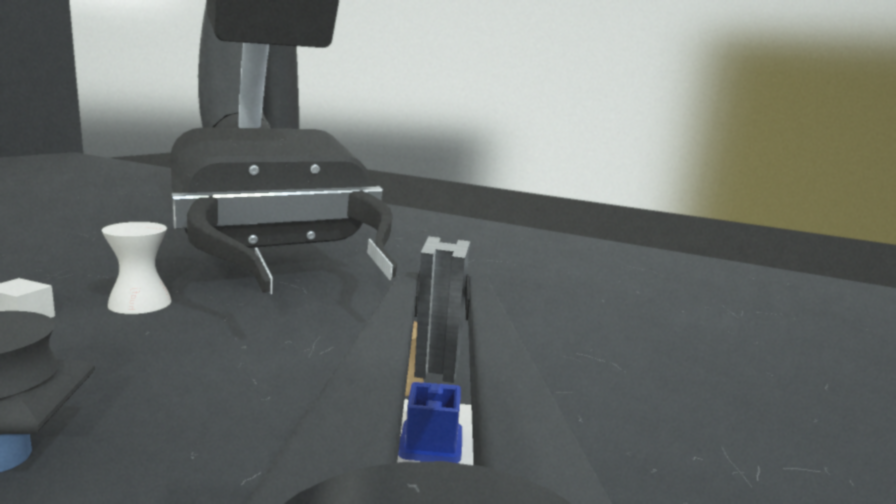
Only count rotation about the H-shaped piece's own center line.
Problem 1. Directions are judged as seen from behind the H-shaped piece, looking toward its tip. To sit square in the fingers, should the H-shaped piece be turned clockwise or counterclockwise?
Counterclockwise
